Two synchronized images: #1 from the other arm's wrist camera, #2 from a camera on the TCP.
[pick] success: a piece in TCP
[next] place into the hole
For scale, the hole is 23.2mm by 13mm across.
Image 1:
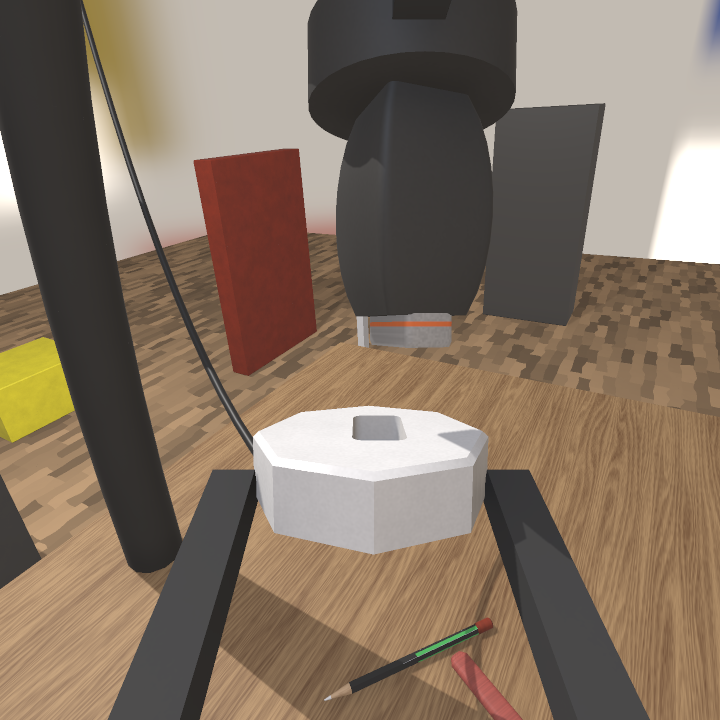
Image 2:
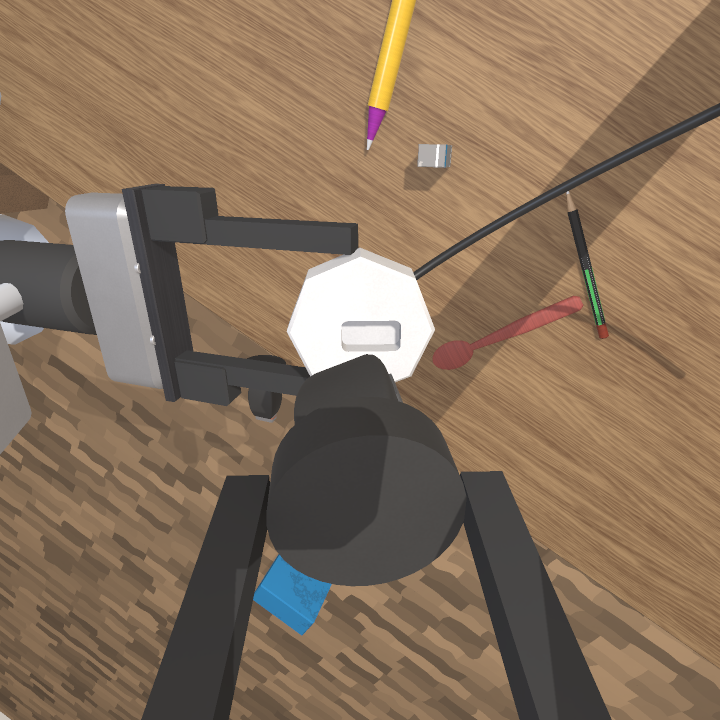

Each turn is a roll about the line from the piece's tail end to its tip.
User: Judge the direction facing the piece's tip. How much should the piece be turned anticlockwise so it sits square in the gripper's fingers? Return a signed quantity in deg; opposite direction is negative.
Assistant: 21
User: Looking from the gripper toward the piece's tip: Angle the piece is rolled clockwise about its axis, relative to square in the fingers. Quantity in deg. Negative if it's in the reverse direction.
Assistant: -21
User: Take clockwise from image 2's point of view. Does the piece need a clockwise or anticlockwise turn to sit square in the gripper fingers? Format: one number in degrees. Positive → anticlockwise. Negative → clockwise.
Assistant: -21
